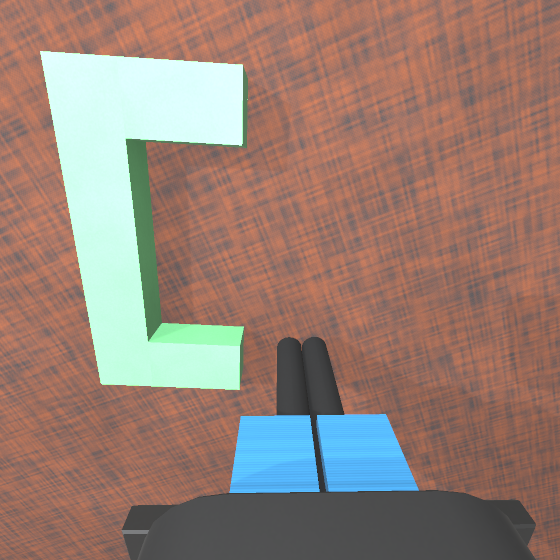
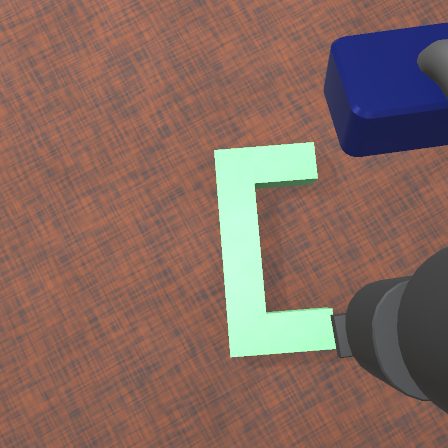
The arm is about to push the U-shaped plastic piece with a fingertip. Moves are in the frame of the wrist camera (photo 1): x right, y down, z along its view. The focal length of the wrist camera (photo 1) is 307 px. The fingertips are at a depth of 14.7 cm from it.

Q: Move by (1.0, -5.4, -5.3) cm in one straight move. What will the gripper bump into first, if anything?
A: Nothing

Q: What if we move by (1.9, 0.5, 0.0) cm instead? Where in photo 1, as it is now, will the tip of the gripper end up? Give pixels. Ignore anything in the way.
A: (341, 361)

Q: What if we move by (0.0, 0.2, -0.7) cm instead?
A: (302, 358)

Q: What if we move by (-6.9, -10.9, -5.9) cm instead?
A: (73, 16)

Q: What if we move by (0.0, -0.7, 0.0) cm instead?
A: (301, 334)

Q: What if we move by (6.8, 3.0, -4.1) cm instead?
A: (507, 463)
